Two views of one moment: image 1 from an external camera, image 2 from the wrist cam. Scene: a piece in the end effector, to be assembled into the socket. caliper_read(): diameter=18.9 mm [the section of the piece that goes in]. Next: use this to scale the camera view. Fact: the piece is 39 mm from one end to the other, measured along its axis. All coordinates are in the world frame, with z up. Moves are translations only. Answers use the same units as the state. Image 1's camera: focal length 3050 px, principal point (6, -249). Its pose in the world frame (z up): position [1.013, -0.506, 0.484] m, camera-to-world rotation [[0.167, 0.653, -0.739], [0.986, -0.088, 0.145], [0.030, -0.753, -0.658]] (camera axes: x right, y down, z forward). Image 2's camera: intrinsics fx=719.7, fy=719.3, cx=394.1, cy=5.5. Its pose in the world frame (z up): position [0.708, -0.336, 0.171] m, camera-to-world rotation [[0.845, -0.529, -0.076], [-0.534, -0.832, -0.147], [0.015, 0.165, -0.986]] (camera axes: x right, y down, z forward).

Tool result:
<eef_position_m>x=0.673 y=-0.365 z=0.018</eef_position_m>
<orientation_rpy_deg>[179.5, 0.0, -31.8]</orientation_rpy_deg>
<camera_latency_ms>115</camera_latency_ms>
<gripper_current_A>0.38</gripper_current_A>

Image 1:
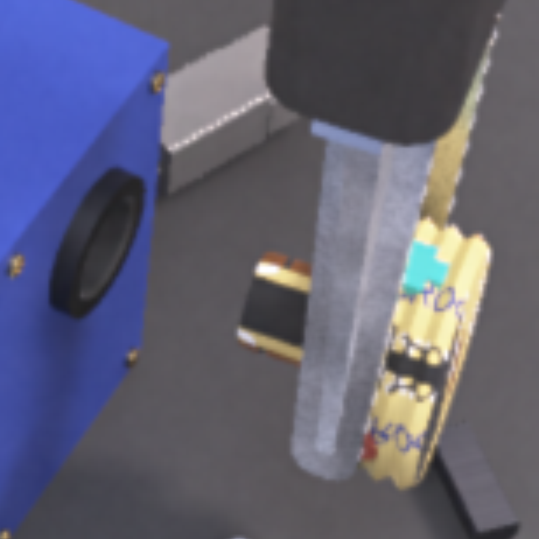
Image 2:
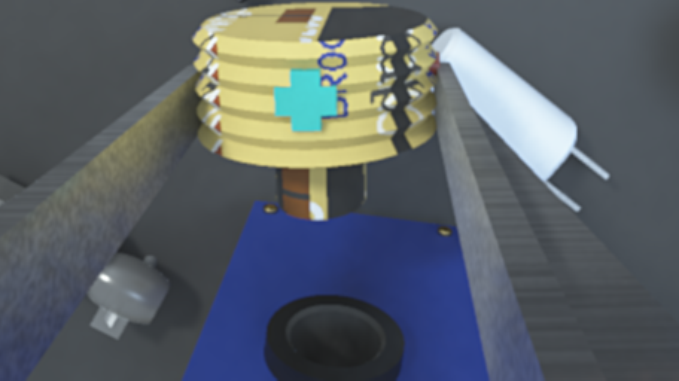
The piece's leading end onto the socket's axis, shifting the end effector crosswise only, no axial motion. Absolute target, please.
x=0.678 y=-0.370 z=0.022
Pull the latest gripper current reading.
0.38 A
